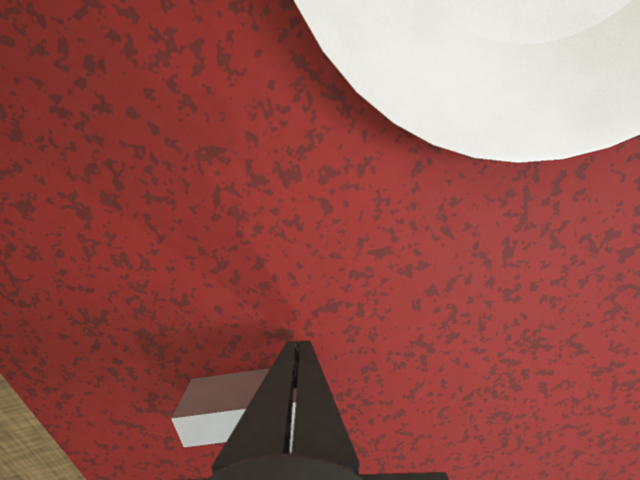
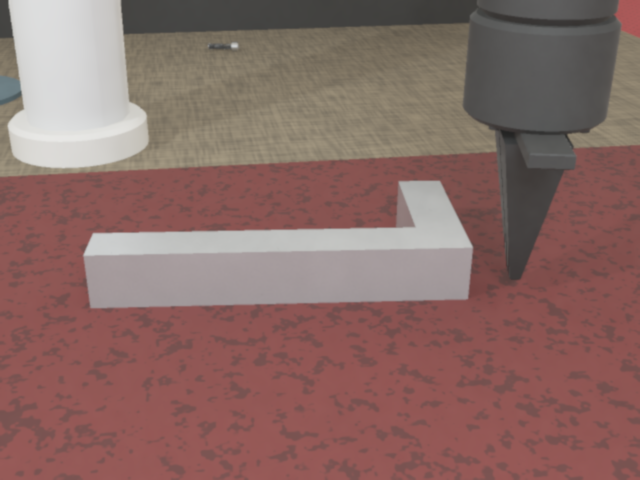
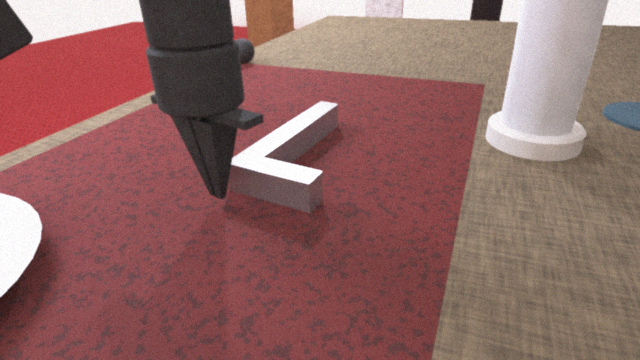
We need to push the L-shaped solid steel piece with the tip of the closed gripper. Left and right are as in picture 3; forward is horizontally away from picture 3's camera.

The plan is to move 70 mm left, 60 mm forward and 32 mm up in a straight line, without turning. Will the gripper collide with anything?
No.
